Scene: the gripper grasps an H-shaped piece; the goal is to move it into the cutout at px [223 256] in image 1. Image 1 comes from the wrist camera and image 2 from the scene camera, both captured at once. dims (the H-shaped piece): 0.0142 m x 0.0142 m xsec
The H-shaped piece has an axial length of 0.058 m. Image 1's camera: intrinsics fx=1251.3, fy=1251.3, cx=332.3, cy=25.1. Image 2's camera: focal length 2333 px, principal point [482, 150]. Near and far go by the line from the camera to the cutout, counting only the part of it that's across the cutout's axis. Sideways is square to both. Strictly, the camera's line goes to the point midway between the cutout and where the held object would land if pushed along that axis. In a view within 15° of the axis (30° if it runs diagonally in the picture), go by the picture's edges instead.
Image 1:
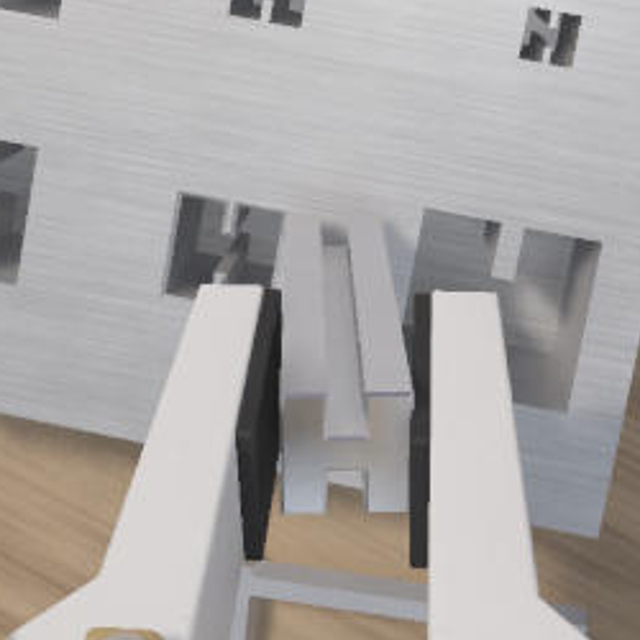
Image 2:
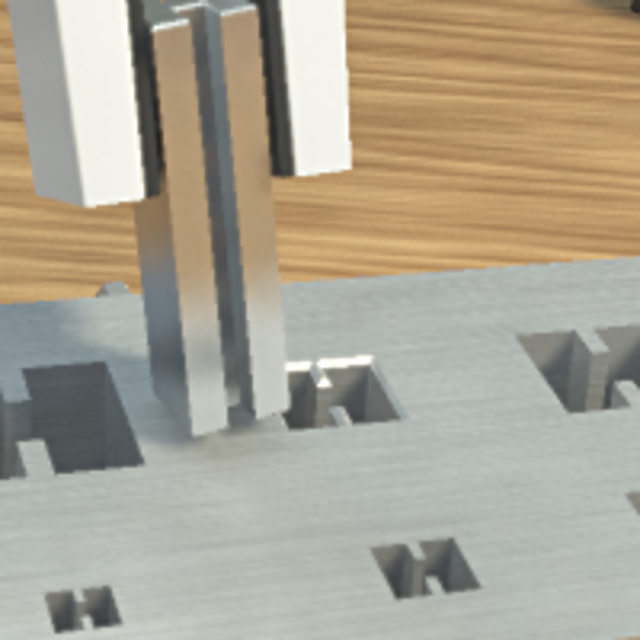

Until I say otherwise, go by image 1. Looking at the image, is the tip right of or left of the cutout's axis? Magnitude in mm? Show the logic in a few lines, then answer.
Tip at [332, 257], cutout at [223, 256]
Gap along the axis ≈ 2.4 mm
Pushed straight in, it lands at [334, 253]
Its miss has a component of 99.5 px right
Scale that way ≈ 6.43 px/mm
Offset = 99.5 / 6.43 = 15.5 mm
=> right, 15.5 mm
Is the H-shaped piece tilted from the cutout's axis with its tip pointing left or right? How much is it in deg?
left, 8°
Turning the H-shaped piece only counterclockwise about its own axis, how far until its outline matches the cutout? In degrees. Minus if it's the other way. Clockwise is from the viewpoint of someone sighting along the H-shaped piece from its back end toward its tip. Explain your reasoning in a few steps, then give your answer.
Across its tip, its midline runs from [286, 257] to [379, 257]
Matched to the cutout, that would run from [287, 250] to [378, 264]
So it's rolled about 10° counterclockwise
=> -10
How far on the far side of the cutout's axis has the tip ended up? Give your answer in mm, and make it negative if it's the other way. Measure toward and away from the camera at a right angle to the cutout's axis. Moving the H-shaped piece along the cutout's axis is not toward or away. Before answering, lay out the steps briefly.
Image 1: tip at [332, 257], cutout at [223, 256]
Image 2: tip at [221, 403], cutout at [331, 392]
Let g be the gap along the axis, d the offset away from image 1's camera, and s the offset to the right in image 1
s ≈ 15.5 mm
In image 1 it looks -8.5 mm out along the axis: 0.31 g + 0.94 d - 0.12 s = -8.5
In image 2 it looks -2.6 mm out along the axis: 0.86 g + 0.51 d - 0.04 s = -2.6
Solving: g = 2.3 mm, d = -7.8 mm
=> -7.8
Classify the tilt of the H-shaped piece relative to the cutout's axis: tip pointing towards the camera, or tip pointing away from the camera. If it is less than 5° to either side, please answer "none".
none
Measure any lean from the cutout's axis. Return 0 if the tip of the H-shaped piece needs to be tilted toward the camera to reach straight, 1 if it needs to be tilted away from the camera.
1
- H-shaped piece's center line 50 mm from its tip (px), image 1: [343, 418]
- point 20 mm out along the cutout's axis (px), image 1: [199, 294]
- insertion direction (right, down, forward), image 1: [0.08, -0.09, 0.99]
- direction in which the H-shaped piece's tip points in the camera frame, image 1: [-0.03, -0.18, 0.98]
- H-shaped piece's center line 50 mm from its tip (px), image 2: [188, 60]
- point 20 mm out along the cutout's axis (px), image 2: [341, 267]
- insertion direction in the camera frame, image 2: [-0.10, 0.90, 0.42]
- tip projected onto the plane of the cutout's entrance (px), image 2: [220, 418]
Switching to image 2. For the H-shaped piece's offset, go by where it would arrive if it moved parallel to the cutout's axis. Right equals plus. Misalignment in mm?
-15.0 mm
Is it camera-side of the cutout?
Yes.
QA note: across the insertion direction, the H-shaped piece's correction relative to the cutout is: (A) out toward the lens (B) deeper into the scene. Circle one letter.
B
